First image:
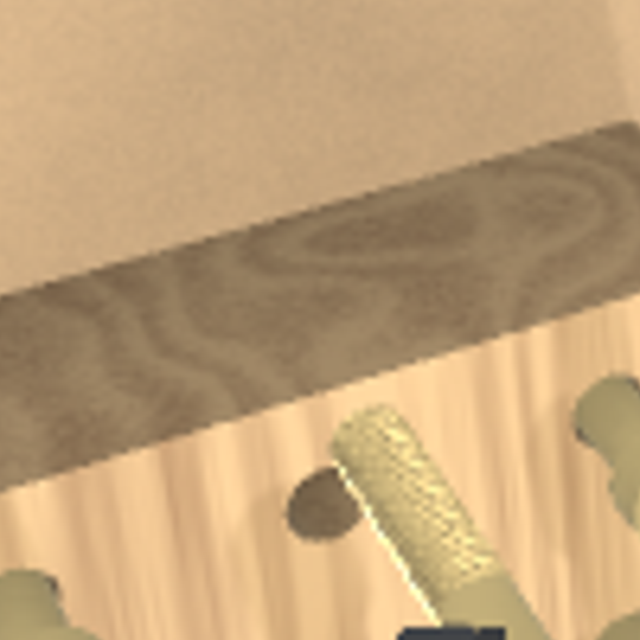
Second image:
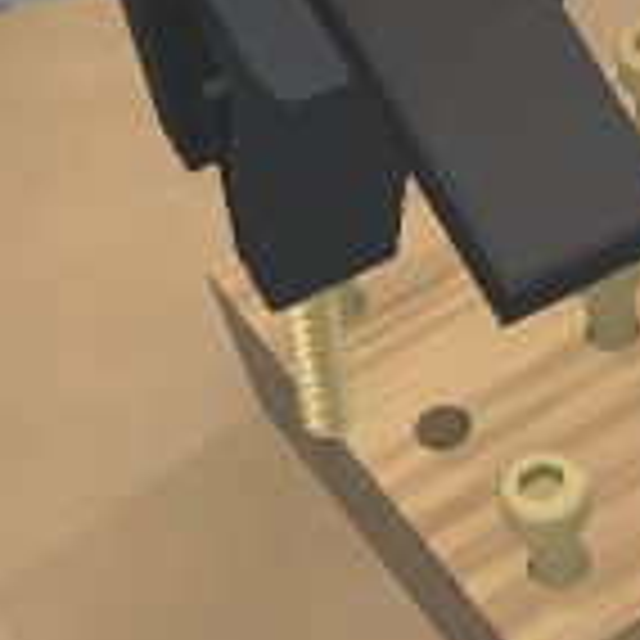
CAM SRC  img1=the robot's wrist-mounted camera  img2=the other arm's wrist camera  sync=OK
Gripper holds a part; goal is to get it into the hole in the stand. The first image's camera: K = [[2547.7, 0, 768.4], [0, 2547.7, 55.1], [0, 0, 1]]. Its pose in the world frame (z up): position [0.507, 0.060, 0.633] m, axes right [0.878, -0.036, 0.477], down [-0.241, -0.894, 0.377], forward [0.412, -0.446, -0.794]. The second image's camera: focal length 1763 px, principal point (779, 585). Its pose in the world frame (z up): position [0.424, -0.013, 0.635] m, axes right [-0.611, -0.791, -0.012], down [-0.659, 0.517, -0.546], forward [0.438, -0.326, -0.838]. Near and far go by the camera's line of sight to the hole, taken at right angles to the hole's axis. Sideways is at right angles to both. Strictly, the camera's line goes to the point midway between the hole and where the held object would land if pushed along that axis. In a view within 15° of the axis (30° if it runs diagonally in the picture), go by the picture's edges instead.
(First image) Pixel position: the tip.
(366, 435)
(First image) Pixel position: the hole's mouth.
(327, 504)
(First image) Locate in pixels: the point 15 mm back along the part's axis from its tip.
(452, 567)
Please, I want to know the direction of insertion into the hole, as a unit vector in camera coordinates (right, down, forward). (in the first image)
[-0.48, -0.38, 0.79]
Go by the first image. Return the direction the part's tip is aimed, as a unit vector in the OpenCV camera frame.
[-0.50, -0.50, 0.71]
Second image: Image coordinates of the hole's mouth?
(443, 427)
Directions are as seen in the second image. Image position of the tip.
(329, 420)
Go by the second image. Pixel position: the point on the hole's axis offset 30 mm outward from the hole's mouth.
(392, 246)
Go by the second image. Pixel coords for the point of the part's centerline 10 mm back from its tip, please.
(319, 353)
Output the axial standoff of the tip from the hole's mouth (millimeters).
10.0
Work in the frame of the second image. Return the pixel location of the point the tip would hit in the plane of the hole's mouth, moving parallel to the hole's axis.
(348, 474)
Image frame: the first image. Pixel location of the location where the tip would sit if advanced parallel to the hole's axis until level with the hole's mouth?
(320, 370)
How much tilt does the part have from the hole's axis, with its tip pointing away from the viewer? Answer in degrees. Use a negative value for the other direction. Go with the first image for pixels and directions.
-9
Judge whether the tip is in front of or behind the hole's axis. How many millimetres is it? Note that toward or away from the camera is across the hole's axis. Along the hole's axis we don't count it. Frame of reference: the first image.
11.0 mm in front
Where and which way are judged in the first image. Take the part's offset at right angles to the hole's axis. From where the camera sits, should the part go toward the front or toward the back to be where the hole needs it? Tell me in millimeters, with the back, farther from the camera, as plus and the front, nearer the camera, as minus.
+11.0 mm
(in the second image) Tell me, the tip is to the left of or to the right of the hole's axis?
left
